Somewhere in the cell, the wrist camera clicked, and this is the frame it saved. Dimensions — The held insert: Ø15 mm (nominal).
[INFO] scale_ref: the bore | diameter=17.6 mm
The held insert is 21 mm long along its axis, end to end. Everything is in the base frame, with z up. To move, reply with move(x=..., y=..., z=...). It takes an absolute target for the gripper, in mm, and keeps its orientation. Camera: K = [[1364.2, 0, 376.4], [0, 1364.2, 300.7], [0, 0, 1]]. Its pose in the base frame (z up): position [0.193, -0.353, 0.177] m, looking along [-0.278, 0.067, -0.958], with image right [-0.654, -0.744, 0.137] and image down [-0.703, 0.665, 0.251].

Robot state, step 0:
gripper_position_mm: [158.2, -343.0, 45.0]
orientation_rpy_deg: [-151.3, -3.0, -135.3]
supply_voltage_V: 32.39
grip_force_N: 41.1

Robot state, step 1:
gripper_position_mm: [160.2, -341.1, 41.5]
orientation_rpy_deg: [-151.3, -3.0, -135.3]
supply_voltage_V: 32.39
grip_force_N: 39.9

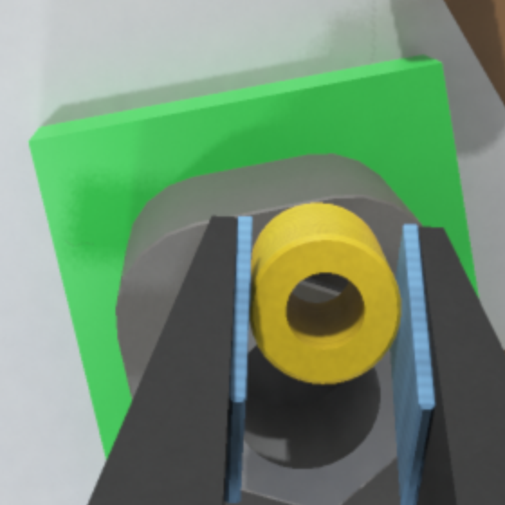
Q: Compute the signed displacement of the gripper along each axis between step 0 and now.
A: [2.0, 1.9, -3.5]
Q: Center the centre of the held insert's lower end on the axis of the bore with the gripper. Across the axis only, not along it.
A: move(x=148.8, y=-329.5, z=41.5)
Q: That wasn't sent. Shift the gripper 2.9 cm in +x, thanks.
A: move(x=189.2, y=-341.1, z=41.5)
